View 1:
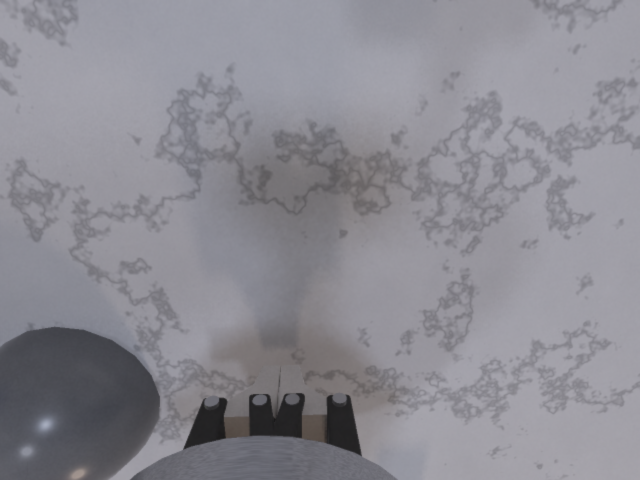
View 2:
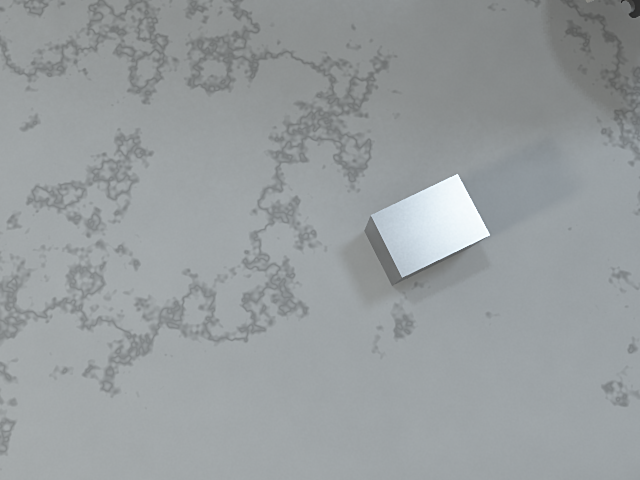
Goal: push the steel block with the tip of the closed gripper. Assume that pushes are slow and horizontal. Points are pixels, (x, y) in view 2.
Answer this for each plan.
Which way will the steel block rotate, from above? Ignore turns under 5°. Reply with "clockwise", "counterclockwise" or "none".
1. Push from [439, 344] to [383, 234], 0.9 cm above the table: clockwise
